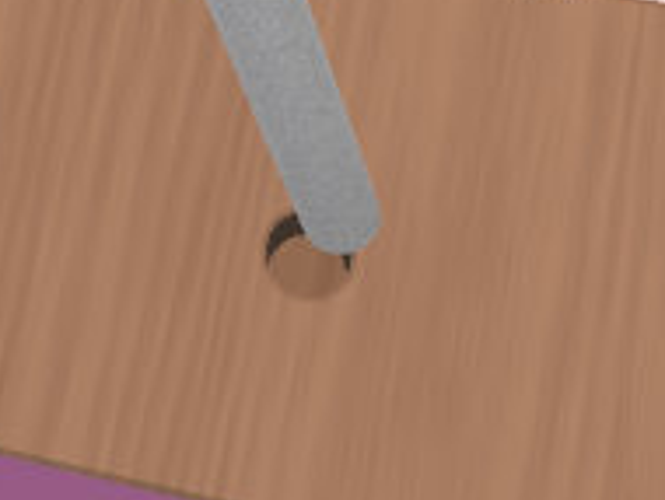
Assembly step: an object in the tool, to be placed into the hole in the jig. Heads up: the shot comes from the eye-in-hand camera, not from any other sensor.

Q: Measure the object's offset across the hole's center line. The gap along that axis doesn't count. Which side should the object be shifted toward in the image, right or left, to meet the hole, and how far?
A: Left, 3.1 mm
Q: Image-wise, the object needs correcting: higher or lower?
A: Lower
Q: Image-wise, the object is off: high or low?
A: High
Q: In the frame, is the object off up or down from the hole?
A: up
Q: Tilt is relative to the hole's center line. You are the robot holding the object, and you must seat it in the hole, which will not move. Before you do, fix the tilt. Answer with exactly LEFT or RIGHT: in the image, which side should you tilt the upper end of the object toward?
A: RIGHT
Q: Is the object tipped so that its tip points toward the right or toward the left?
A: Its tip points toward the right.
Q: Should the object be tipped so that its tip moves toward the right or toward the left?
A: Its tip should move toward the left.
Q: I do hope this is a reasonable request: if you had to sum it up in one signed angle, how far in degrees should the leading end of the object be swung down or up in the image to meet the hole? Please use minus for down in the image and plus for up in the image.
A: +17°
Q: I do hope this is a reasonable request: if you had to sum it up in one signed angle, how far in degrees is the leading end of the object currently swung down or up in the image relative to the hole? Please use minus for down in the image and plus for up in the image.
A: -17°
